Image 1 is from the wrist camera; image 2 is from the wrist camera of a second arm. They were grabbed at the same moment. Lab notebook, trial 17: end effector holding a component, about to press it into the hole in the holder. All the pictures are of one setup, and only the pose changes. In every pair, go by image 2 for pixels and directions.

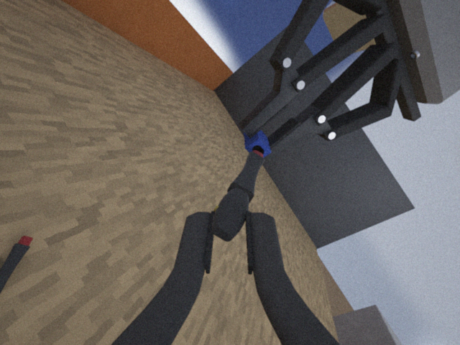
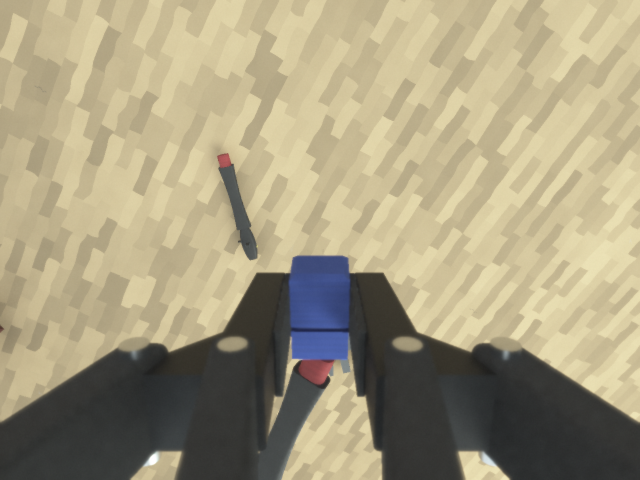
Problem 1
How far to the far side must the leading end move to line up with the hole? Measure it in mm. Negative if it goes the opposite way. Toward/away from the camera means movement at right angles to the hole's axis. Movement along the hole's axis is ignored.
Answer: -1.3
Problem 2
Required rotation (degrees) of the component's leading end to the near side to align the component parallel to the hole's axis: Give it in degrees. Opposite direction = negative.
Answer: -1

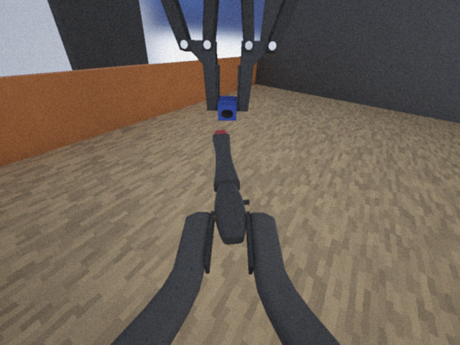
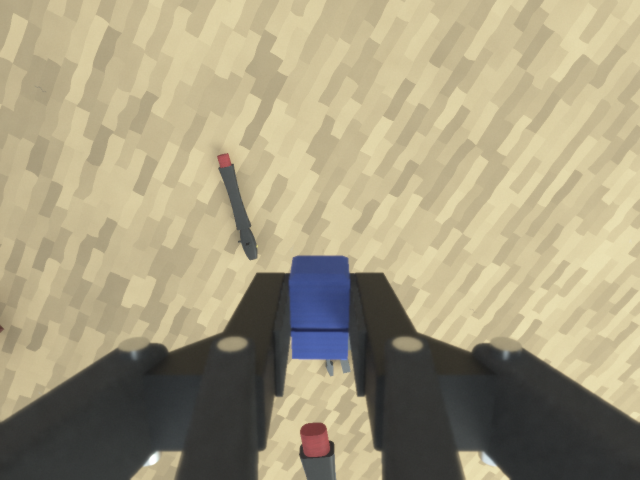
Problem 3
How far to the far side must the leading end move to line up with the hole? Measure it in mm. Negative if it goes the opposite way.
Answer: 0.0
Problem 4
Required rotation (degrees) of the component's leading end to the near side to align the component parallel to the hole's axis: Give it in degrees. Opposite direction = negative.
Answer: 5

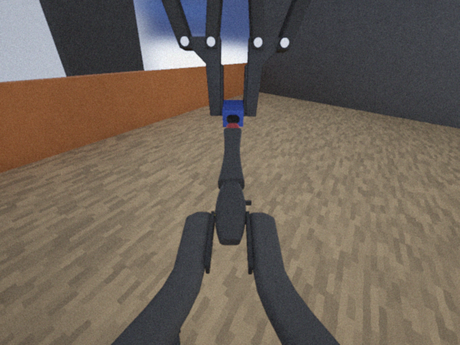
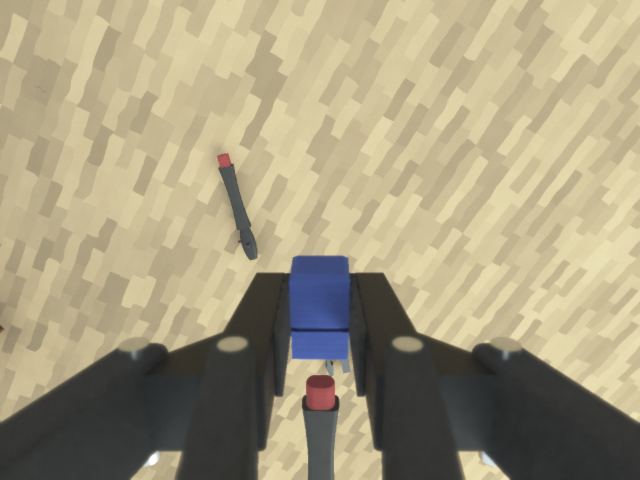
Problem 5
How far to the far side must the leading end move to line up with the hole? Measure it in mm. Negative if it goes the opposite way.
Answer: 0.0
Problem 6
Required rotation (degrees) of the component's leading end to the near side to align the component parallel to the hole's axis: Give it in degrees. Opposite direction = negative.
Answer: 0

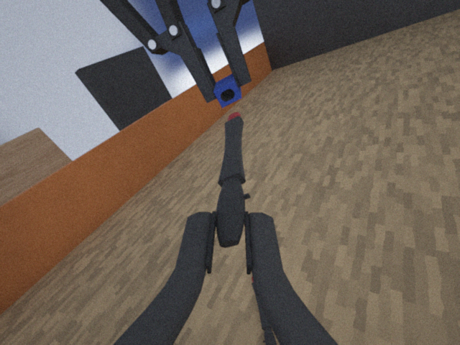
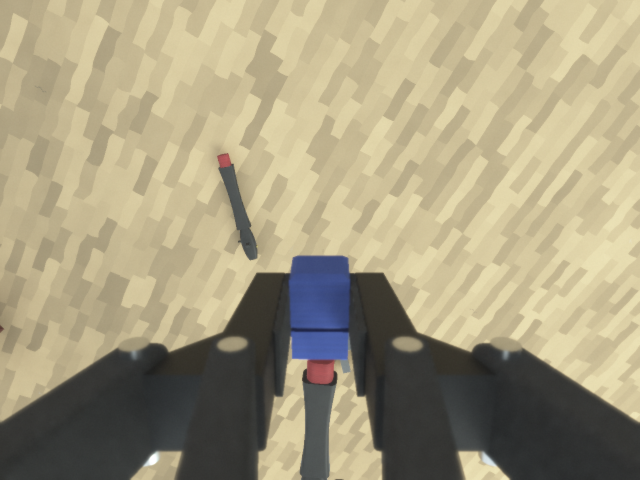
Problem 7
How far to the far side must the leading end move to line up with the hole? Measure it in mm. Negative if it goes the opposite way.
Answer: -9.5
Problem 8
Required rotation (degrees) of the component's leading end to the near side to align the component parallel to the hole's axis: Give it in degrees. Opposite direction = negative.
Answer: -4

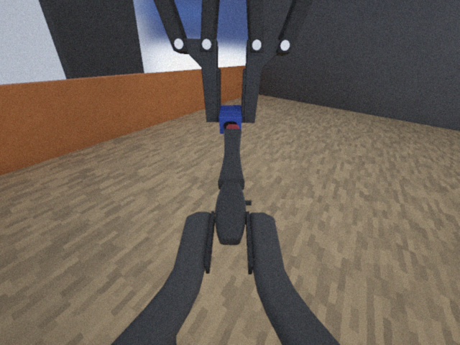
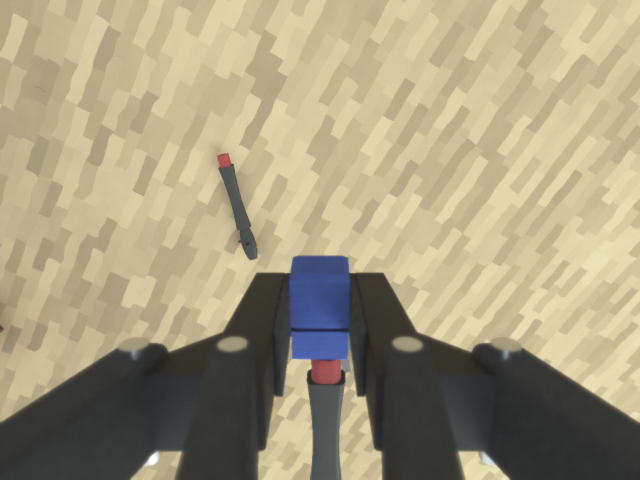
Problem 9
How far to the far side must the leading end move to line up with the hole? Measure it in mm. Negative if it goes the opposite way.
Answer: -0.1
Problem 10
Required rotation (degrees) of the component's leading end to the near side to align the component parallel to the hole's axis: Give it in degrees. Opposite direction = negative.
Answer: 0
